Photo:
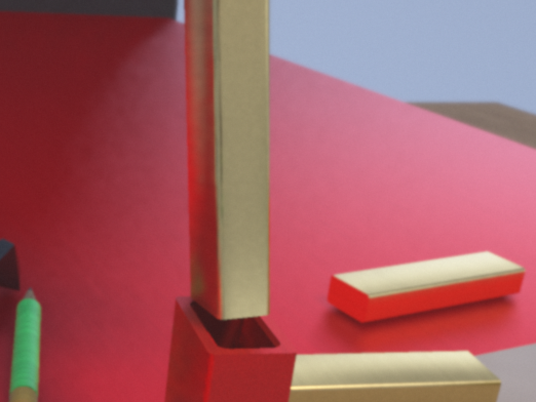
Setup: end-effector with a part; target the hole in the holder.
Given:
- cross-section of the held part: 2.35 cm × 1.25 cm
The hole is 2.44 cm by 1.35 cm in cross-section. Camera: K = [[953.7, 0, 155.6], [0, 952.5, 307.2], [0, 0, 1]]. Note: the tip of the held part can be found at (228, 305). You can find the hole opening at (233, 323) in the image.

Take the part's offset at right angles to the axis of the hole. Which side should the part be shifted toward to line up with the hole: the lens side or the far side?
the lens side

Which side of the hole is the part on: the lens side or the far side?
the far side

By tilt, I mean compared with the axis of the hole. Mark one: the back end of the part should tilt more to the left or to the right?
right

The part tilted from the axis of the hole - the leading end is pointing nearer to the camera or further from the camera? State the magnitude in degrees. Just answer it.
8° nearer

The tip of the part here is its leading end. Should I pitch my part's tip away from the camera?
Yes.

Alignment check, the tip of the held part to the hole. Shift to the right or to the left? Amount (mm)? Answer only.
1.7 mm right

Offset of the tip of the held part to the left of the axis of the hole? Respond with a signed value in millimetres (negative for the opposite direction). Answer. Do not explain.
1.7

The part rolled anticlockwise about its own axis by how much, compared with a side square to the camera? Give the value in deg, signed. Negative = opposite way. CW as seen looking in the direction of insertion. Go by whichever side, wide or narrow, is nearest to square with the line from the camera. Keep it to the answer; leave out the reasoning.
19

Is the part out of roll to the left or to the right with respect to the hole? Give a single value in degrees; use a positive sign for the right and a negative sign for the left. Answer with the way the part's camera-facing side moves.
1
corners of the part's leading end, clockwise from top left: (189, 296), (237, 291), (271, 314), (219, 319)
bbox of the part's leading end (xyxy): [189, 291, 271, 319]
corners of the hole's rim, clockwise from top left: (192, 302), (245, 301), (278, 346), (220, 347)
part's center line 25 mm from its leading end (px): (227, 199)
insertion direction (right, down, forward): [-0.09, 0.91, 0.40]
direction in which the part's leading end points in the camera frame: [0.03, 0.97, 0.25]
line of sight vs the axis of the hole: 66°
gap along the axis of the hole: 2.7 mm
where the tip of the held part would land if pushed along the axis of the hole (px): (227, 315)
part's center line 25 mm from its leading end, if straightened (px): (242, 203)
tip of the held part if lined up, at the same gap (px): (235, 312)
